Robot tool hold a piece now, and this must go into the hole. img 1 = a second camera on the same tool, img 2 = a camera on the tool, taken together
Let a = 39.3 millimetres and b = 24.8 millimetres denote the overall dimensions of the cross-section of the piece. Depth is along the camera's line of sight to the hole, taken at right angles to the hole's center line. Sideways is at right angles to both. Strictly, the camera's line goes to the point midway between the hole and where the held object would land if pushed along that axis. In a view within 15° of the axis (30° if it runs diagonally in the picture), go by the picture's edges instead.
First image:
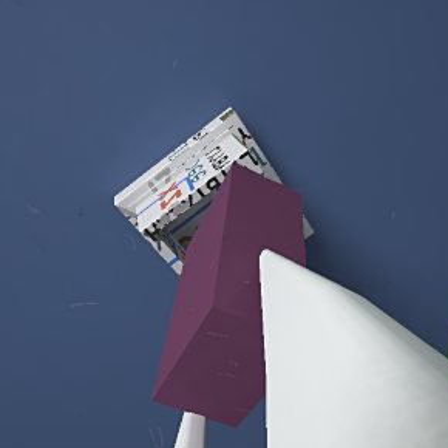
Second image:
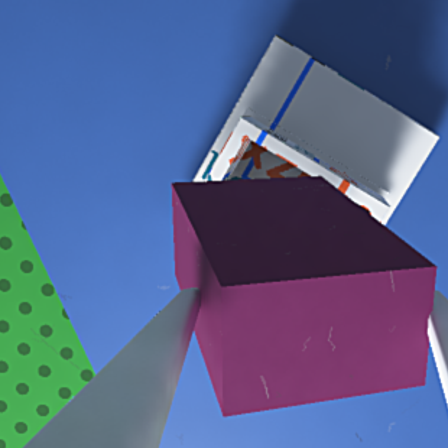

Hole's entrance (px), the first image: (221, 226)
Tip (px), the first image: (241, 222)
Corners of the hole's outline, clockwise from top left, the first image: (155, 233), (245, 164), (283, 219), (198, 281)
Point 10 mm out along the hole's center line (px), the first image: (226, 236)
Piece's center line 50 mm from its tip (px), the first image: (230, 326)
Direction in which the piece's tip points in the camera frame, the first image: [0.05, -0.67, 0.74]
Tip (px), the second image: (249, 224)
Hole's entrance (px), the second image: (285, 214)
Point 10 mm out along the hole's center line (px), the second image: (283, 220)
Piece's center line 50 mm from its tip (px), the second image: (304, 302)
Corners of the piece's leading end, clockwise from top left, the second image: (171, 182), (321, 175), (318, 262), (175, 274)
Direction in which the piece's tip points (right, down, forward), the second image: [-0.33, -0.34, 0.88]
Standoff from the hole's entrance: 1.8 cm
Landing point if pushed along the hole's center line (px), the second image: (255, 215)
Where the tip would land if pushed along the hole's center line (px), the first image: (230, 205)
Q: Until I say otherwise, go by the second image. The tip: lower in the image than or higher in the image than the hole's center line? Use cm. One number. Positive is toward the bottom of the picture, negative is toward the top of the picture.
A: 0.0
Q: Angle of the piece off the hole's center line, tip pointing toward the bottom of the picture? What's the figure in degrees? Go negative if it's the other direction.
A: -10
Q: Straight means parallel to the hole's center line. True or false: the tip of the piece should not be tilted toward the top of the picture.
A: True
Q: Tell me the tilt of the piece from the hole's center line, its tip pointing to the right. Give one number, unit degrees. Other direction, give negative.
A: -18
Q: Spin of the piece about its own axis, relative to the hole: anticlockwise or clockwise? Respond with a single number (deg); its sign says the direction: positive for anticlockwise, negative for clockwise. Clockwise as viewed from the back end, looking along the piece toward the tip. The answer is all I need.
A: +30
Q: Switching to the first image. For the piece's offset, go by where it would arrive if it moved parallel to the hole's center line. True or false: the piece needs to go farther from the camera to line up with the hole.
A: True
